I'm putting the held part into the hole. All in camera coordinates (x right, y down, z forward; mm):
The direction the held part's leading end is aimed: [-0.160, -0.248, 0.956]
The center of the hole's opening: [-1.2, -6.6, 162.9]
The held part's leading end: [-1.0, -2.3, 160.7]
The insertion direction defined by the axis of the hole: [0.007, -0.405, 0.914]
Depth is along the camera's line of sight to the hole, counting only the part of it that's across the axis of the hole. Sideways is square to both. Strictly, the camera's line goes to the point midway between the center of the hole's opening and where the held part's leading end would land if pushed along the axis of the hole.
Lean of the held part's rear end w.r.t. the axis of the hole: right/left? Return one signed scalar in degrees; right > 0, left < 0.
+9

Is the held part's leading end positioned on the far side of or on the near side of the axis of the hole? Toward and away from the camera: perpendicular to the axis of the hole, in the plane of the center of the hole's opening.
far side

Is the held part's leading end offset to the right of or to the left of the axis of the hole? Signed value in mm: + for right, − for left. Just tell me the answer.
+0.3

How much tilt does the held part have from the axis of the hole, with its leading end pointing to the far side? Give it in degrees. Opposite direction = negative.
+10
